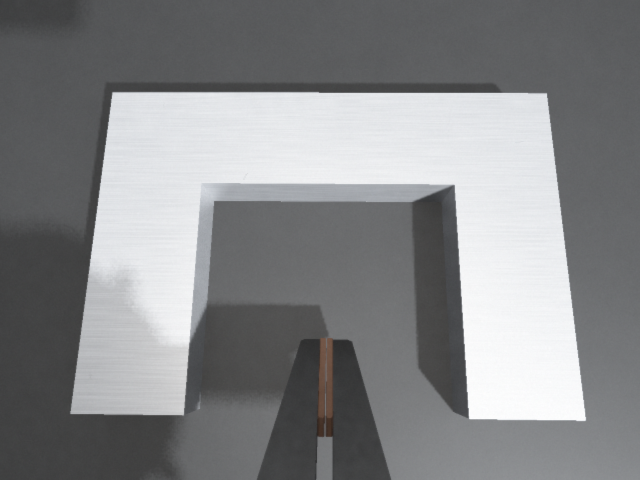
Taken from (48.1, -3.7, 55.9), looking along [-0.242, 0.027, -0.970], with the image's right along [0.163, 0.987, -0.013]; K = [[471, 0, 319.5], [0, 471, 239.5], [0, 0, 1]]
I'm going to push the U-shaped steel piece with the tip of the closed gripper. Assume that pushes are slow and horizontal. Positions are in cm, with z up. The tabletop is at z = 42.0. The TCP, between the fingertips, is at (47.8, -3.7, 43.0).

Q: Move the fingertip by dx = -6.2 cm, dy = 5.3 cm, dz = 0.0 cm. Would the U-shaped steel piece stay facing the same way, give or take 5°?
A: No
